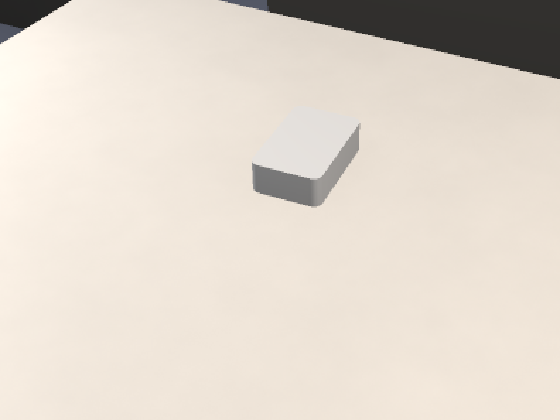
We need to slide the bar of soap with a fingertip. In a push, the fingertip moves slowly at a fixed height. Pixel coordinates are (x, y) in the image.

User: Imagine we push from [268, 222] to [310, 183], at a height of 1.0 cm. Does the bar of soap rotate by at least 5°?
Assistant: Yes
